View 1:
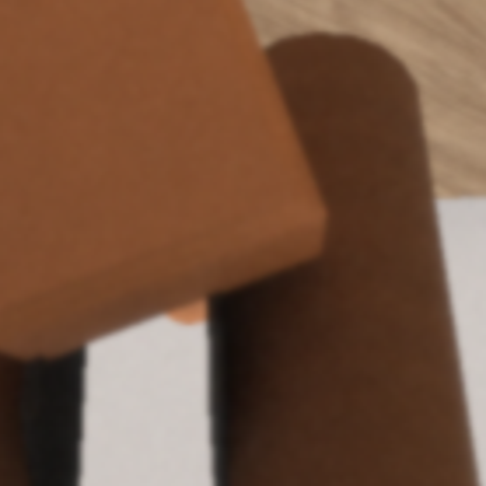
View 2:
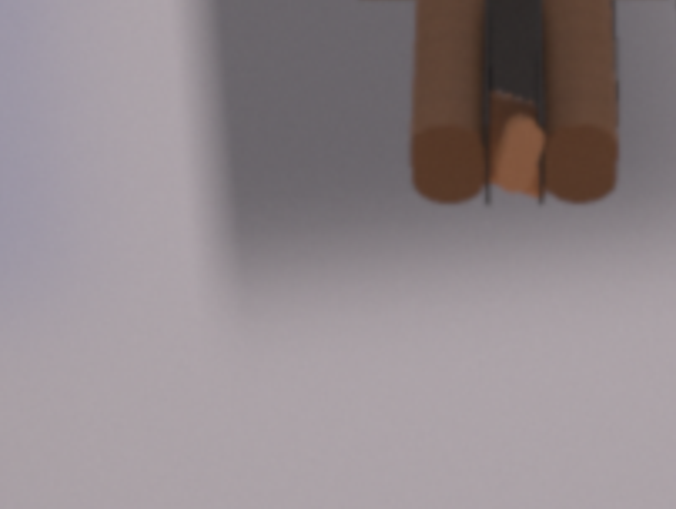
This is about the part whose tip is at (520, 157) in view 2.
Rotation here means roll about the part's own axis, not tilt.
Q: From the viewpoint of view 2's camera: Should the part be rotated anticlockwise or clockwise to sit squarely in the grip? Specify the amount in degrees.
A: anticlockwise, 18°
